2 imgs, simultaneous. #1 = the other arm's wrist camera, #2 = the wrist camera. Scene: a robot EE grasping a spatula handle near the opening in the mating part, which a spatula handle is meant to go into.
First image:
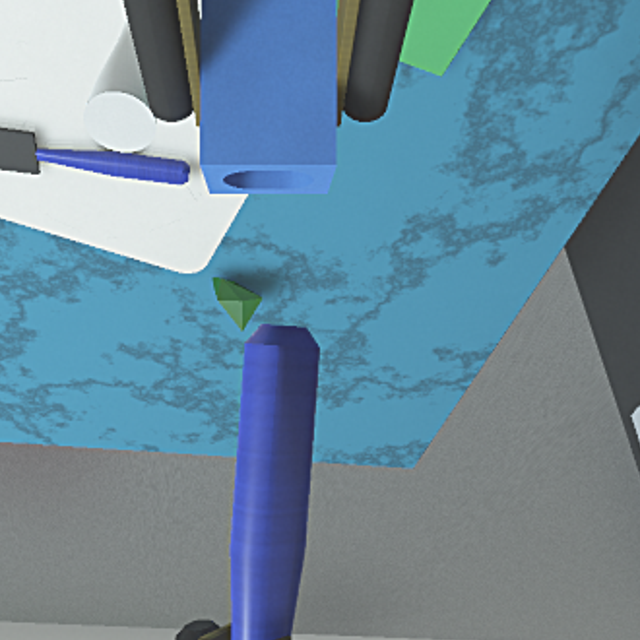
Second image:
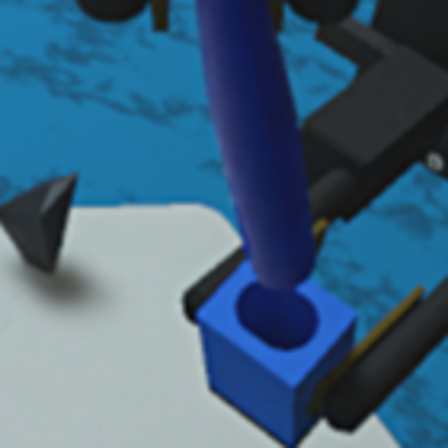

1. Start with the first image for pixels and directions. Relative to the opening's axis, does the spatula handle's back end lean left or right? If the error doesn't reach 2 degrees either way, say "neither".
Left

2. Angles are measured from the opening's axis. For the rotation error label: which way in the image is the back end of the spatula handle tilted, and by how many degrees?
Left, 4°

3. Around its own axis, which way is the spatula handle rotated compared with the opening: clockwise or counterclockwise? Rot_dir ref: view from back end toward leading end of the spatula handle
Clockwise

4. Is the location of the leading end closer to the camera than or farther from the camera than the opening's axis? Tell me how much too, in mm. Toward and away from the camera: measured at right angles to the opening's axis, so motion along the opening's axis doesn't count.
Farther, 2.4 mm

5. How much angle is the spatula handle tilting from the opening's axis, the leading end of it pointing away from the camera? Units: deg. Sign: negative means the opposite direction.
-3

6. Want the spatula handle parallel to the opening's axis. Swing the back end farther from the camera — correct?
No

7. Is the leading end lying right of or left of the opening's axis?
Right

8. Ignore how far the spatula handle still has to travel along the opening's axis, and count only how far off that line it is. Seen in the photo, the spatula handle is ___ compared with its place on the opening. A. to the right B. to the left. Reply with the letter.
A
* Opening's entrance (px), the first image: (268, 180)
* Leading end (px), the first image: (284, 325)
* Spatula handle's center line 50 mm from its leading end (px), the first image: (266, 573)
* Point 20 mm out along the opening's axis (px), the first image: (268, 280)
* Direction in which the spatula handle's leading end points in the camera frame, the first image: [0.07, -1.00, -0.01]
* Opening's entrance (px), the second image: (276, 314)
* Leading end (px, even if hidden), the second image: (281, 261)
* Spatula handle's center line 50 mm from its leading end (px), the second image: (247, 81)
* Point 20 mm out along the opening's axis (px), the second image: (276, 265)
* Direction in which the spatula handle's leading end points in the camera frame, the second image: [0.14, 0.37, 0.92]
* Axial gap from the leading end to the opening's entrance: 28.7 mm
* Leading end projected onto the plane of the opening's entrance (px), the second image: (281, 331)
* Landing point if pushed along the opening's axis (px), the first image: (284, 183)
